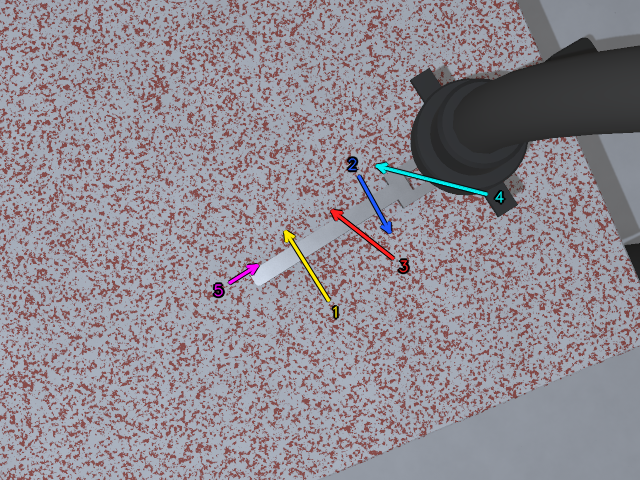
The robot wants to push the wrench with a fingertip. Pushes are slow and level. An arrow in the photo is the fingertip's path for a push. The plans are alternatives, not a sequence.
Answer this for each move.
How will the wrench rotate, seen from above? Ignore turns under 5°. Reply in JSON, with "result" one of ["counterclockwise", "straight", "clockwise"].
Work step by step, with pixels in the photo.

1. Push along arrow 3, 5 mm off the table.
Center of mass: [348, 220]
Path: [392, 258] to [332, 211]
Looking along the push, its line passes 2 mm left of the center of mass.
That leaves almost no lever to turn it.
Answer: {"result": "straight"}

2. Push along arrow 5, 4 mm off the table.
Center of mass: [348, 220]
Path: [230, 282] to [256, 265]
Looking along the push, its line passes 9 mm left of the center of mass.
The fingertip meets that side 43° from head-on, so it slides along it, and the force ends up near the center of mass.
Answer: {"result": "straight"}
